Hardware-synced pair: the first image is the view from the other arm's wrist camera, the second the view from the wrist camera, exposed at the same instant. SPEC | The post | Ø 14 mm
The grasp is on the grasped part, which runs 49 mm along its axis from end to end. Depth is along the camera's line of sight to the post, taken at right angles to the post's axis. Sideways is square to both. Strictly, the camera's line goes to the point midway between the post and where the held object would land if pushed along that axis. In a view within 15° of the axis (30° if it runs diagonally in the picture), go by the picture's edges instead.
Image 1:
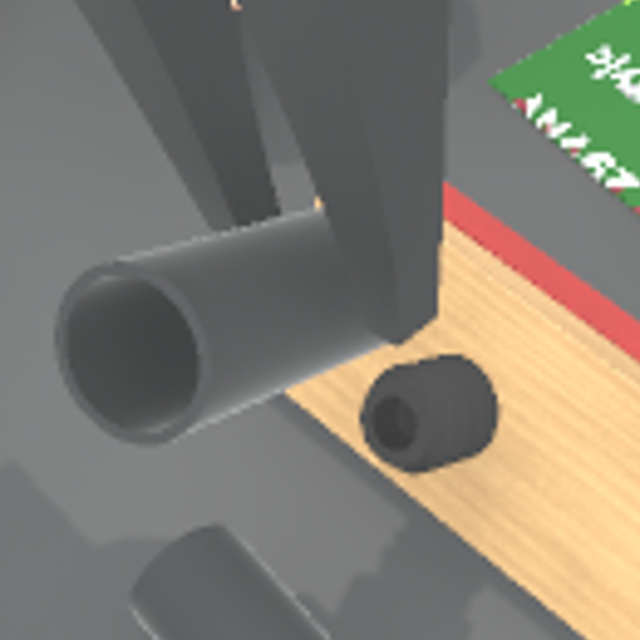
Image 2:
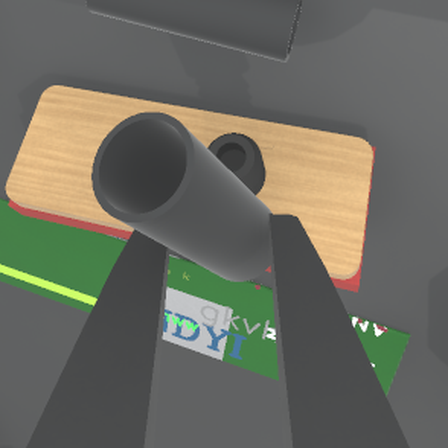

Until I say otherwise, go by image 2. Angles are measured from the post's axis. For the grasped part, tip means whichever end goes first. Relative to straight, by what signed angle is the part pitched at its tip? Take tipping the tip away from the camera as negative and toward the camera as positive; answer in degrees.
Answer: +5°
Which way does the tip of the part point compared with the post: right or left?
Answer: Right
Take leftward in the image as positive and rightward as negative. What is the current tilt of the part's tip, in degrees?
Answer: -10°
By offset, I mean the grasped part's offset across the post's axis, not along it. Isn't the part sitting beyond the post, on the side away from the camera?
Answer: No
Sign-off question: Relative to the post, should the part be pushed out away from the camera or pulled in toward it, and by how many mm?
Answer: Out away from the camera, 19.1 mm
